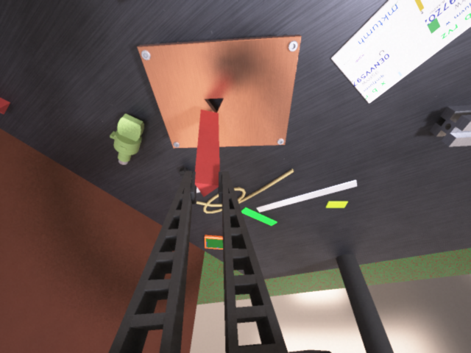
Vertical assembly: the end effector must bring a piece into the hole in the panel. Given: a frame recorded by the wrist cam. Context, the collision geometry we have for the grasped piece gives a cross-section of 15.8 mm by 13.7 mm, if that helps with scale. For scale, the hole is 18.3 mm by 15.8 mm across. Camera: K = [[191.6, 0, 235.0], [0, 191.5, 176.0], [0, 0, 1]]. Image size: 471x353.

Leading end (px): x=208, y=115
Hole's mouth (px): x=214, y=104
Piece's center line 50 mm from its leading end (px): x=207, y=153
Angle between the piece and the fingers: 0 degrees
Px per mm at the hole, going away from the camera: 1.0
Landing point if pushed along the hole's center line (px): x=210, y=109
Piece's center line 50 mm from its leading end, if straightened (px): x=199, y=149
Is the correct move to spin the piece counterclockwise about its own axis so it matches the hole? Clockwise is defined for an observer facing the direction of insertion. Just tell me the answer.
Yes
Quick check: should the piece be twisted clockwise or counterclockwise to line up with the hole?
counterclockwise
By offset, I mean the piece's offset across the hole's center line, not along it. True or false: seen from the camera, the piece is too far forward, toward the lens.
False
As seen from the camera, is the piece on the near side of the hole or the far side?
far
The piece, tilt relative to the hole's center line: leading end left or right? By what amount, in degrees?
Left, 7 degrees
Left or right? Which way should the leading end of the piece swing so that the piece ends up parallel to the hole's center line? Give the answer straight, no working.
Right
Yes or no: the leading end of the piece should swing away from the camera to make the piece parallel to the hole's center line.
Yes
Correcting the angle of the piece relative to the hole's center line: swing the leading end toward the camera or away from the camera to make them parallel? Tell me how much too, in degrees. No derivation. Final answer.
Away, 2 degrees
